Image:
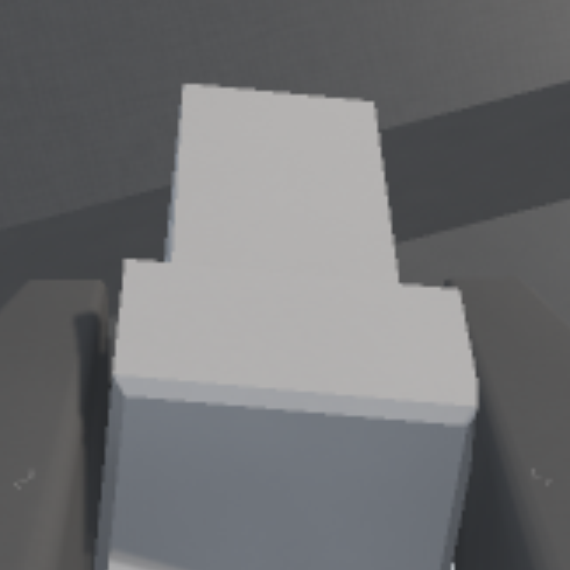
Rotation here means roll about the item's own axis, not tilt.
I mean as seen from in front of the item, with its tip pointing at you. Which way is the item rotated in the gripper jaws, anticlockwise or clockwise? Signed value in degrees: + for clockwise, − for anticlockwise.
-6

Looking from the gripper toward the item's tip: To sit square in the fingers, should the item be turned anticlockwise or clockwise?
Anticlockwise

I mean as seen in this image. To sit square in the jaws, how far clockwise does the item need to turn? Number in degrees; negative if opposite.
-6

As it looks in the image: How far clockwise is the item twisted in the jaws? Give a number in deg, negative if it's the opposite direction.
6
